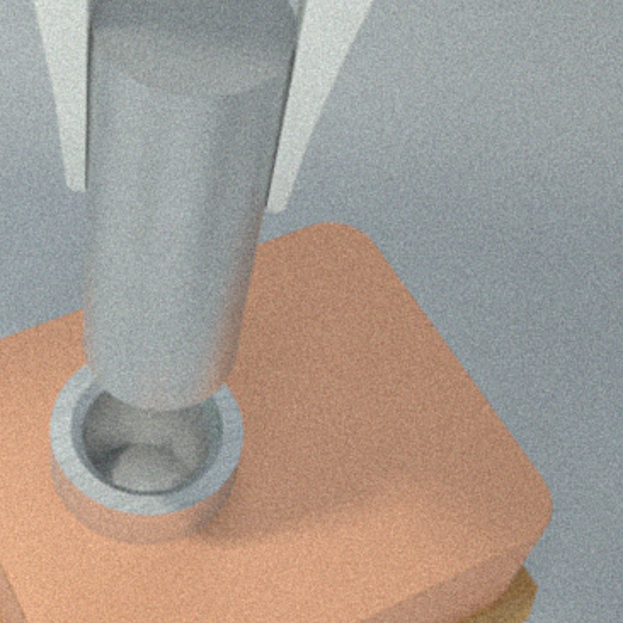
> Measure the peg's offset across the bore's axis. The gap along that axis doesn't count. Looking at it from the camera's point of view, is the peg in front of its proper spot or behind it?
front
